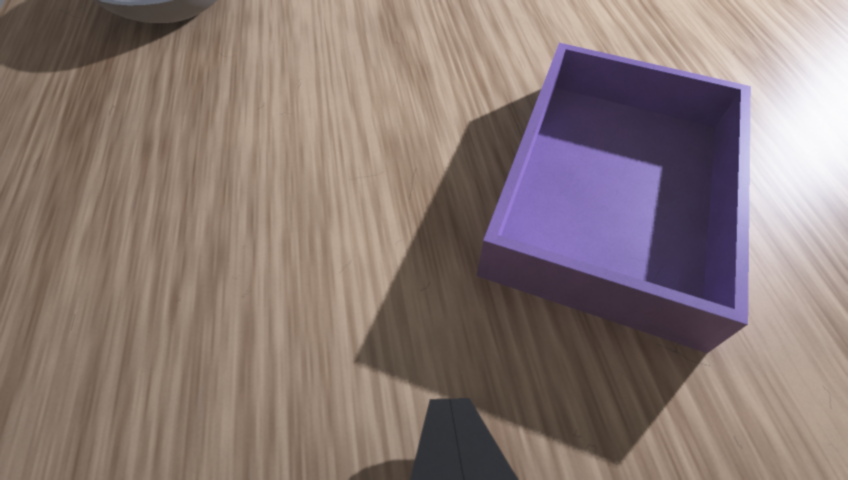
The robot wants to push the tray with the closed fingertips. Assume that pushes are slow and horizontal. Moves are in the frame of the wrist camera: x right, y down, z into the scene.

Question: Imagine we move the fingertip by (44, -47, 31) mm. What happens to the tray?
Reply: It slides along with almost no turn.
